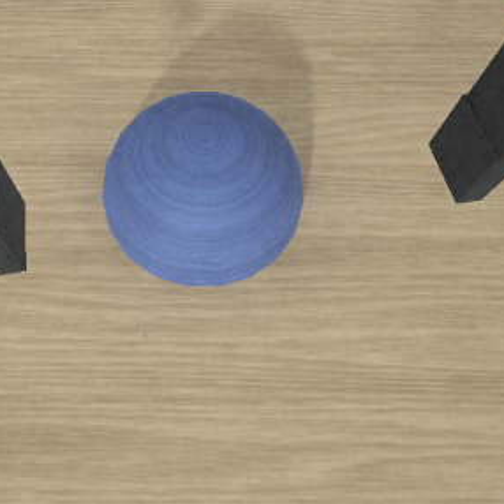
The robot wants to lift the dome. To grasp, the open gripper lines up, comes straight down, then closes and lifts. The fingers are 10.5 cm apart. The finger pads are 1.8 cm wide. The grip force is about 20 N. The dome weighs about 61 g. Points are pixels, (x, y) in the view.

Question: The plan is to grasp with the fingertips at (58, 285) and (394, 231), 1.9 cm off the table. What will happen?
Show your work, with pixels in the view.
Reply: Way in: clear.
The fingers overlap it by 0.7 cm from their tips.
They meet a corner or a slope.
That's too steep for friction to hold.
Answer: It slips out as the fingers close.
